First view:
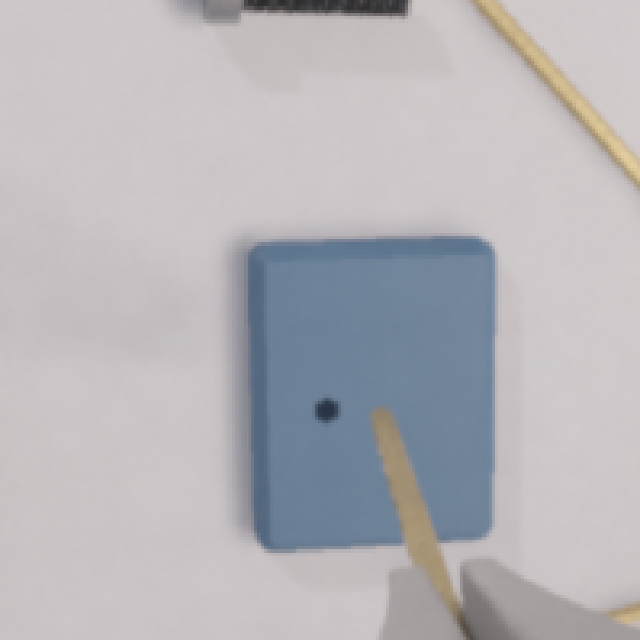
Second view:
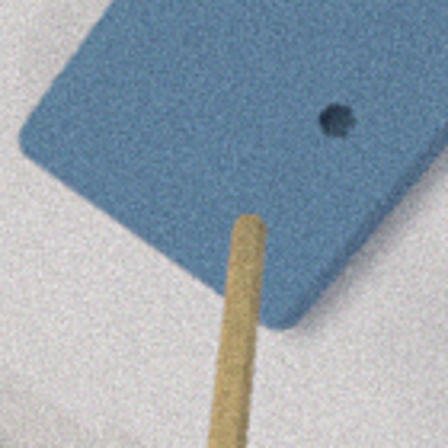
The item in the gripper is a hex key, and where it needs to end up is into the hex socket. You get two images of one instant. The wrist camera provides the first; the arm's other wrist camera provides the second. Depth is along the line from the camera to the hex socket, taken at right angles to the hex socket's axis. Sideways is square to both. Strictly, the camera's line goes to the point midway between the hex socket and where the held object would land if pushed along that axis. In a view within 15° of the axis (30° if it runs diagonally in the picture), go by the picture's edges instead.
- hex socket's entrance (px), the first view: (327, 410)
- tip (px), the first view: (381, 417)
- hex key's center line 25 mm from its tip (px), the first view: (398, 472)
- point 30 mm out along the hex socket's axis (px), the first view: (360, 471)
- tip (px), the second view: (250, 226)
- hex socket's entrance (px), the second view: (337, 121)
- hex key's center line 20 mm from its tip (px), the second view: (239, 330)
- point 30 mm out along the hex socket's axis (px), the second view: (310, 233)
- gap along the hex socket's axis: 24.0 mm
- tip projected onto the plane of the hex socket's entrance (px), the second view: (277, 138)
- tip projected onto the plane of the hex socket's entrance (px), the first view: (352, 374)

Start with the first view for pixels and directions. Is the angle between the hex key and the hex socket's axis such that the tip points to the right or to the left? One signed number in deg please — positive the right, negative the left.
+4

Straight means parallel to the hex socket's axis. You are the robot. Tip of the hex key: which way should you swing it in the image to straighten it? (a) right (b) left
b

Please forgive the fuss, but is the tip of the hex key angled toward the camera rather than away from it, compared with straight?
No

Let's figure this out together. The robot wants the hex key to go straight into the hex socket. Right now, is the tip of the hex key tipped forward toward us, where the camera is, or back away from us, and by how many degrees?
Back away from us, 4 degrees.

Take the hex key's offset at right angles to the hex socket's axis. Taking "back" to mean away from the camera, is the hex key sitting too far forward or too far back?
too far forward

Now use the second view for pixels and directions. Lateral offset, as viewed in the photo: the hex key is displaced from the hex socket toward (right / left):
Left

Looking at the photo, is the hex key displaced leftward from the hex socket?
Yes

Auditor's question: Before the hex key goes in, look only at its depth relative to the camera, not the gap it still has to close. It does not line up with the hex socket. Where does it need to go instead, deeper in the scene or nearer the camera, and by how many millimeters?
Nearer the camera, 3.3 mm

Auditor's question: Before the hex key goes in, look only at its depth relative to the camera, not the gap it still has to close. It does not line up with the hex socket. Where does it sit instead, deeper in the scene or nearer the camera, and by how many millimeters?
Deeper in the scene, 3.3 mm

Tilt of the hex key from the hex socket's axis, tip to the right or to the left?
left

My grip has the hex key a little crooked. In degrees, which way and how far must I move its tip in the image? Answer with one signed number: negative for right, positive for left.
-5°
